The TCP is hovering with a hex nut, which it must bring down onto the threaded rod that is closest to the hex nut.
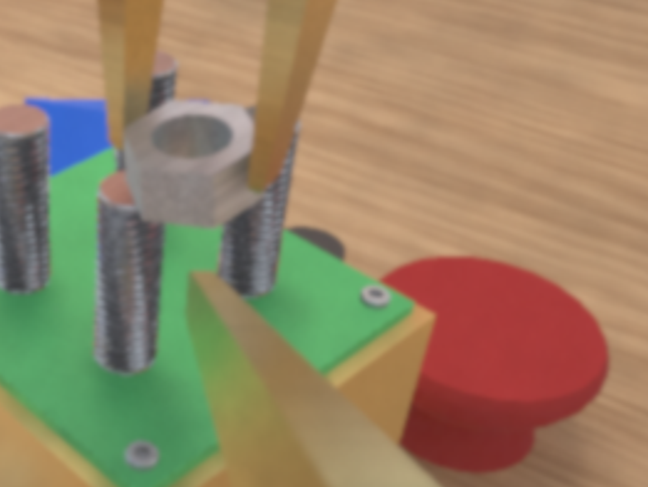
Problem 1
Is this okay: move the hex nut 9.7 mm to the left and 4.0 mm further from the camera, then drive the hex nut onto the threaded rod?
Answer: No. Tilt the hex nut's tail end 5.3° to the right and 2.4° further from the camera, pivoting on its bottom. Then make that move, and guide it straight on.
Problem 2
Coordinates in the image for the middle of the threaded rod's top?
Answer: x=133, y=187
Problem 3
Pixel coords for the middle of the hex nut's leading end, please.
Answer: x=193, y=189
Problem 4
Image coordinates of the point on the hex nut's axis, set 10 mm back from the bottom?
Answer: x=192, y=136
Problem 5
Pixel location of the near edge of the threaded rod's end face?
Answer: x=130, y=207
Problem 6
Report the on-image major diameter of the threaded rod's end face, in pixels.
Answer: 70
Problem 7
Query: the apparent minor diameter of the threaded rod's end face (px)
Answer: 38
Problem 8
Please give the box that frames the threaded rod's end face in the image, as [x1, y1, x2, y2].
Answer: [98, 169, 167, 207]
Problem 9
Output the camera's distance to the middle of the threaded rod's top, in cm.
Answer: 17.4 cm
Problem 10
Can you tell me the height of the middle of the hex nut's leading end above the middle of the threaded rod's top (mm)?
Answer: 2.9
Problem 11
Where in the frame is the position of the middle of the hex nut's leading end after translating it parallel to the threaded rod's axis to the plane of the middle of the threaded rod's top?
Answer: x=192, y=205
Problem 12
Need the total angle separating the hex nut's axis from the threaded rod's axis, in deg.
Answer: 5.9
